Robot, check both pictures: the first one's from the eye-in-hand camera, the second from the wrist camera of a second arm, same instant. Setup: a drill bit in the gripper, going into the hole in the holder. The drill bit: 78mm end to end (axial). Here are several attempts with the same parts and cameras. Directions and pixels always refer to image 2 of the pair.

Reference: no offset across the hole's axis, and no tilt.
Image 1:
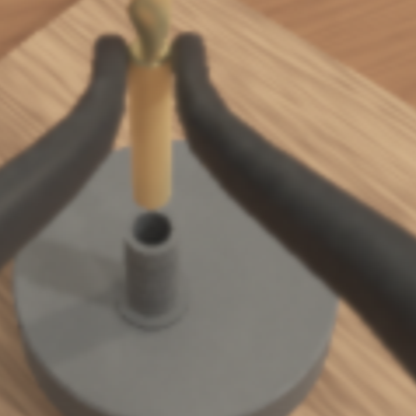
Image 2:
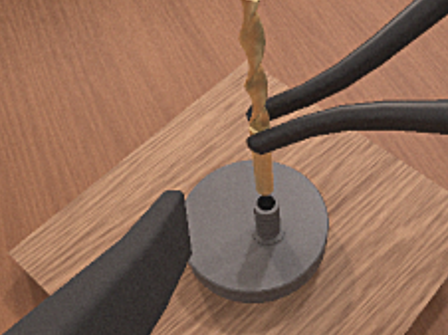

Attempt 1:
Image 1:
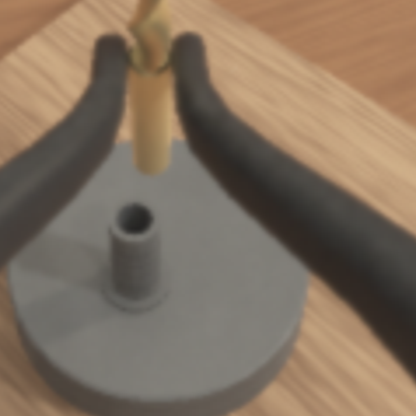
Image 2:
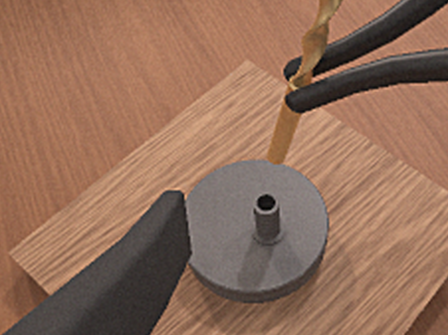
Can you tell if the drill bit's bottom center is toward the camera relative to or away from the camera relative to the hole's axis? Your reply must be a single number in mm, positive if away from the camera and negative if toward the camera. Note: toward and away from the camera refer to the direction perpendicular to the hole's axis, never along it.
3.0
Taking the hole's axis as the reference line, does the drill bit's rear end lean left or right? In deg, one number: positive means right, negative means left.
12.5
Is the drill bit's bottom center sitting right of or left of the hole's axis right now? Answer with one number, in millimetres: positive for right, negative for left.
4.2
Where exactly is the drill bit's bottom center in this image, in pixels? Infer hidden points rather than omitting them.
(275, 157)

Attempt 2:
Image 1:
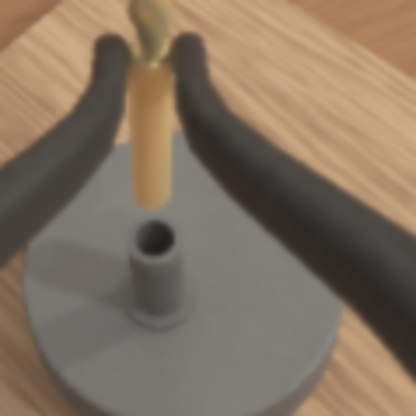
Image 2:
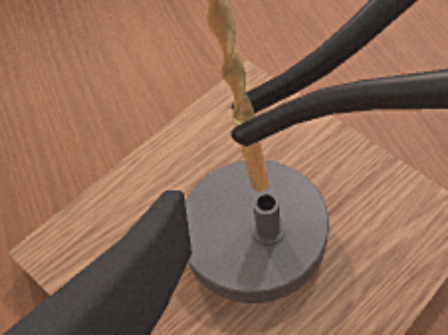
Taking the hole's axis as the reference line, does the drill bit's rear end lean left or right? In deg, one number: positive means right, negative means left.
-4.6
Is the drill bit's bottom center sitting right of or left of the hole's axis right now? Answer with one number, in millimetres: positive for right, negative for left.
-1.4
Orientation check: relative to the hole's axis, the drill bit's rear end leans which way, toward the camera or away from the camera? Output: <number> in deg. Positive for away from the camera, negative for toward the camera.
2.8
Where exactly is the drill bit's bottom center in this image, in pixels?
(260, 185)
